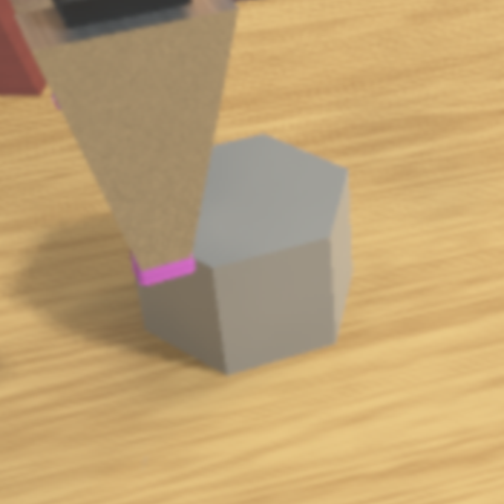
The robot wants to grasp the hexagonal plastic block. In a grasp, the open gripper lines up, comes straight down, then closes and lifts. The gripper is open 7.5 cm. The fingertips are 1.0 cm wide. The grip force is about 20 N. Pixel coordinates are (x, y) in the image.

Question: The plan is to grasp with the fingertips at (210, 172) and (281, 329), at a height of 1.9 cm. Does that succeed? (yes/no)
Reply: yes
